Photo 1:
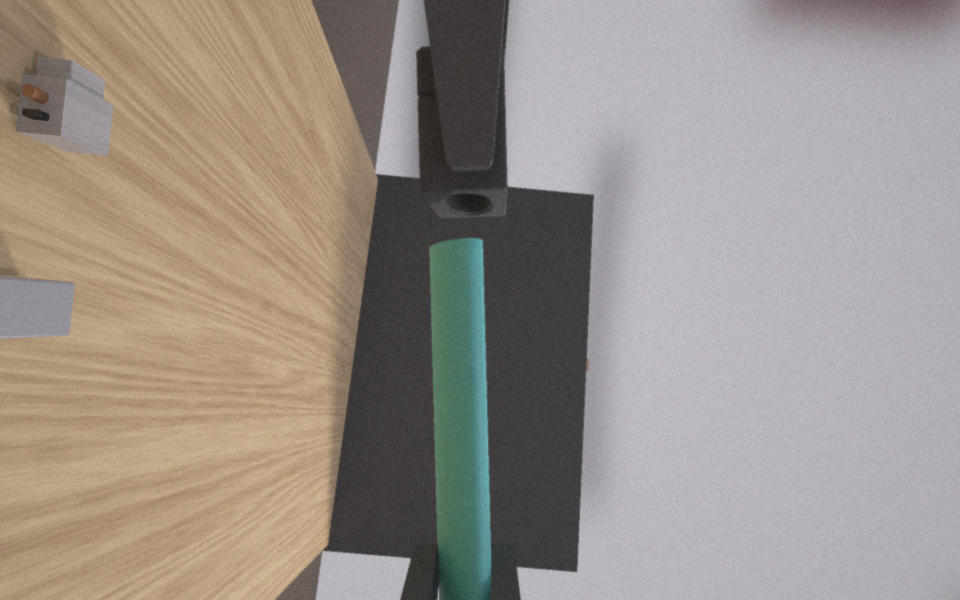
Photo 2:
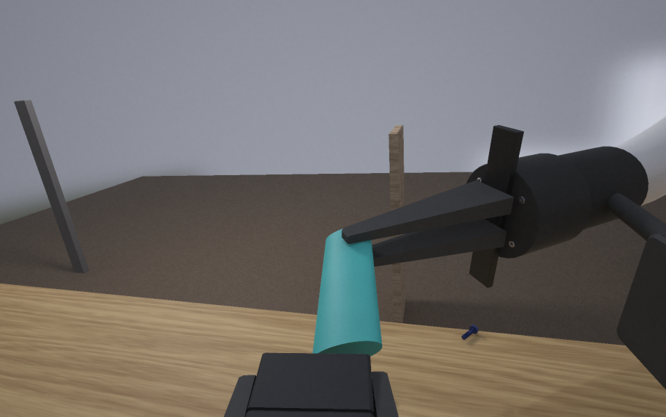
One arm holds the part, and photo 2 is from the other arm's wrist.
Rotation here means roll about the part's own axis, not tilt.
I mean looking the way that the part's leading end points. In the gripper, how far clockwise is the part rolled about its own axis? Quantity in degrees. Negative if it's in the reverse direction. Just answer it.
+19
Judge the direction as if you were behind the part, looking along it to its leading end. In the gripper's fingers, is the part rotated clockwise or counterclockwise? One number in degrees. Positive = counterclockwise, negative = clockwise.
-19
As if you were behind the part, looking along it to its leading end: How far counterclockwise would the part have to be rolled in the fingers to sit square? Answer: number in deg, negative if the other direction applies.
+19
